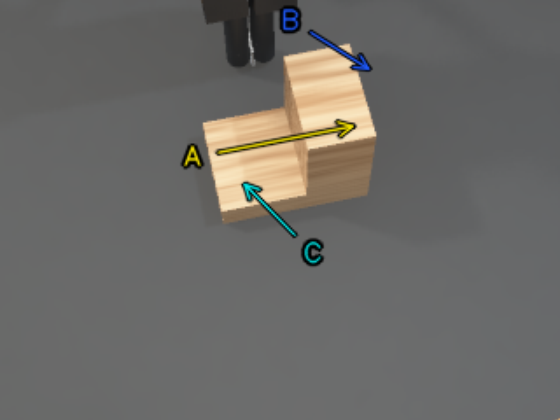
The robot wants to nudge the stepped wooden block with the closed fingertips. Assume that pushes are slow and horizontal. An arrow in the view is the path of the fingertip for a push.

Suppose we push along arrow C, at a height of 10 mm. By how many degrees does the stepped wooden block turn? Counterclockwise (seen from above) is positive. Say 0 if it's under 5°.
-30
